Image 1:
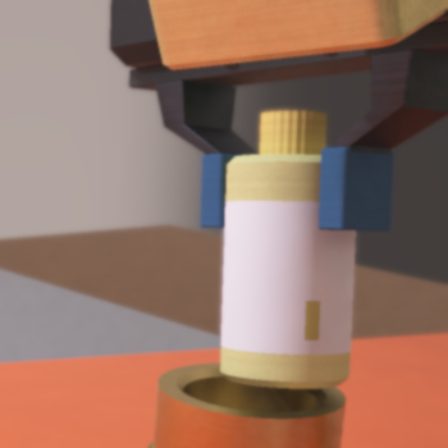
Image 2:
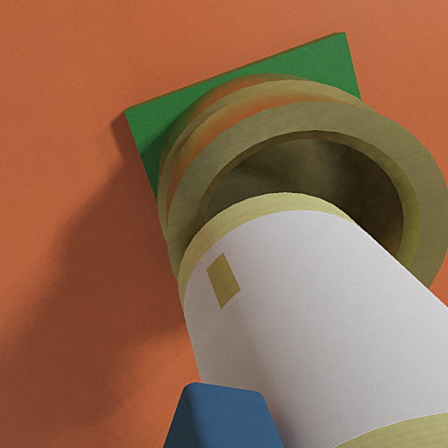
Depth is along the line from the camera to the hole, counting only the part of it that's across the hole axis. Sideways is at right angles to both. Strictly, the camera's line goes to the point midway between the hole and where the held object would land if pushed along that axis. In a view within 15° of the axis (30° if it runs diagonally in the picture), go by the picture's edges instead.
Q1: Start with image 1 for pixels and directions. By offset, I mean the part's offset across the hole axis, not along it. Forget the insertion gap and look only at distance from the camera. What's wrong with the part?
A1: Too far from the camera.
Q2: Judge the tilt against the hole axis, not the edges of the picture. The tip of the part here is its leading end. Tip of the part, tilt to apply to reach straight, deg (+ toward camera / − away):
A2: -9°
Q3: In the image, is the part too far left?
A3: No
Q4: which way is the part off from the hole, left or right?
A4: right
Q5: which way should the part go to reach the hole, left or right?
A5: left
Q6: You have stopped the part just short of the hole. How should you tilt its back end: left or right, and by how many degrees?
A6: Right, 3°
